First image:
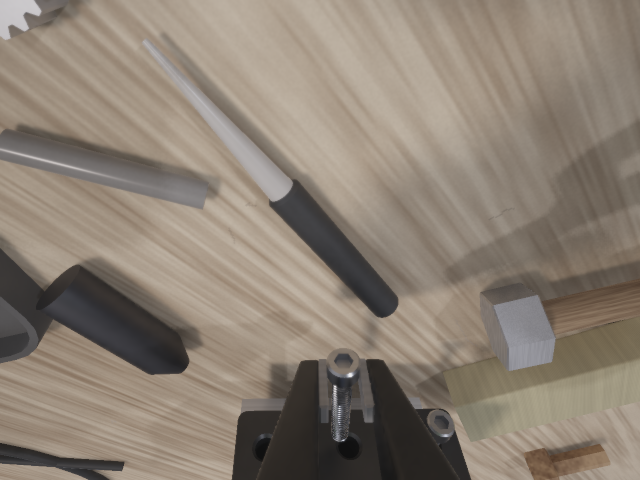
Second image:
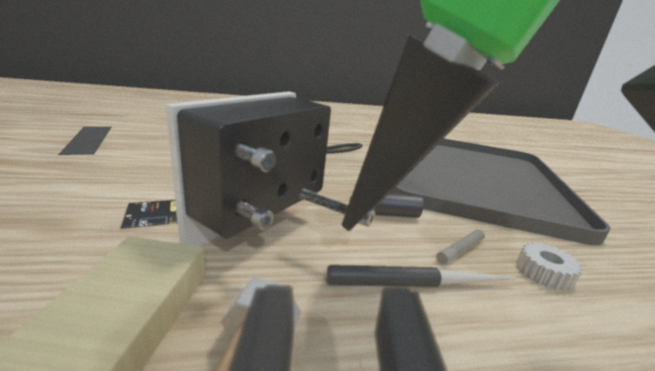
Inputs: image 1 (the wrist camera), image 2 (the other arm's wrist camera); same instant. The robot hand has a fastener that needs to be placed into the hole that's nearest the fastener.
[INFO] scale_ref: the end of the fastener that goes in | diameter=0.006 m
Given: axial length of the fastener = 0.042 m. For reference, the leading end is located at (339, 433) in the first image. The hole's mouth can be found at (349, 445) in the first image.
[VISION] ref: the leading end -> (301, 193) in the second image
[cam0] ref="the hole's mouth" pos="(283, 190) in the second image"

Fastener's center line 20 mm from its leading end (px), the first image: (341, 402)
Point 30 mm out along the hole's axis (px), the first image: (363, 402)
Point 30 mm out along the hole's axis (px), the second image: (327, 209)
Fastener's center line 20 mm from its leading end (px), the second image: (333, 205)
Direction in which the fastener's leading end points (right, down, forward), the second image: [-0.87, -0.29, 0.40]
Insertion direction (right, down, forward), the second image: [-0.82, -0.32, 0.48]
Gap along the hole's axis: 9.3 mm
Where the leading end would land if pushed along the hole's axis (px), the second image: (289, 188)
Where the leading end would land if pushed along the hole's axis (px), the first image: (336, 445)

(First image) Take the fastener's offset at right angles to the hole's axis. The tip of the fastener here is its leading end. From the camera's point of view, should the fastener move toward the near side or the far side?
Toward the far side.

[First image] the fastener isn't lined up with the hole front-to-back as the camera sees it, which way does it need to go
back, away from the camera

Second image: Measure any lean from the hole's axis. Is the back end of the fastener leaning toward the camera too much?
No

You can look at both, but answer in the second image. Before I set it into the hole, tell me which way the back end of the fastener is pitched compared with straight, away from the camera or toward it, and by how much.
Away from the camera by 5.2°
